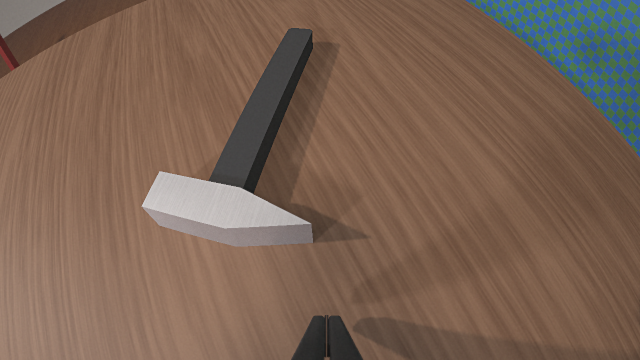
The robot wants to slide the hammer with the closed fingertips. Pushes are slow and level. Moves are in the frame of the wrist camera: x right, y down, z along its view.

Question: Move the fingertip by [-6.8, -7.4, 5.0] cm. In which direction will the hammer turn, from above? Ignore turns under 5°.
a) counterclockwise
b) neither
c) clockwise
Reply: a

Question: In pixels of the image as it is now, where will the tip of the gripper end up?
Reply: [209, 159]

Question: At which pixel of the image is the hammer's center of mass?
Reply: [220, 197]

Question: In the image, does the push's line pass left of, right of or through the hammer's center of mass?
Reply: Right of it
